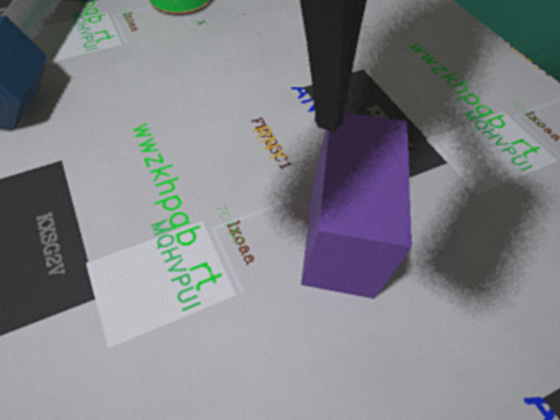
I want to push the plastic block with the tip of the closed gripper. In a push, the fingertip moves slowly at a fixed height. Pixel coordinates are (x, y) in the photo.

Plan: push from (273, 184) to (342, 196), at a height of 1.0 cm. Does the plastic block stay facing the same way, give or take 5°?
No
